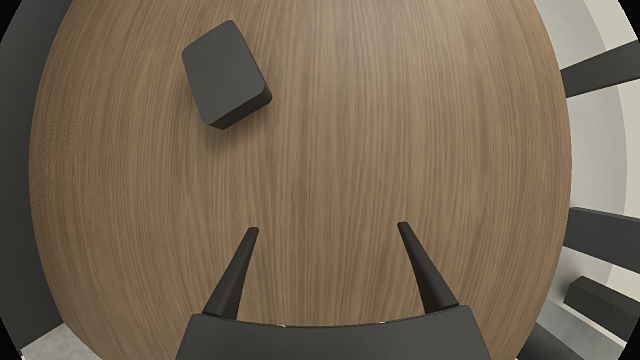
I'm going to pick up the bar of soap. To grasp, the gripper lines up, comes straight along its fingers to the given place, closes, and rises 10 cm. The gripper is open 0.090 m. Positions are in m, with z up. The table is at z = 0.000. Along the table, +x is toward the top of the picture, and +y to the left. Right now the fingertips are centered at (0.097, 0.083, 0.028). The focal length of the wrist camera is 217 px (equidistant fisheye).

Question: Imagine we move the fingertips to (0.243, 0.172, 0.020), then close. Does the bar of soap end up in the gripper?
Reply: No

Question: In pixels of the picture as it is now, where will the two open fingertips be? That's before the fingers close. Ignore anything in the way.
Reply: (175, 51) and (270, 27)

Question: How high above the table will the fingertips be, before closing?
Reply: 0.020 m

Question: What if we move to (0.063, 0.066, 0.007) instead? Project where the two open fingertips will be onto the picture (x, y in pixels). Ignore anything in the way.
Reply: (291, 264) and (405, 257)

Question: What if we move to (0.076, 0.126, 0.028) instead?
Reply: (206, 251) and (331, 255)
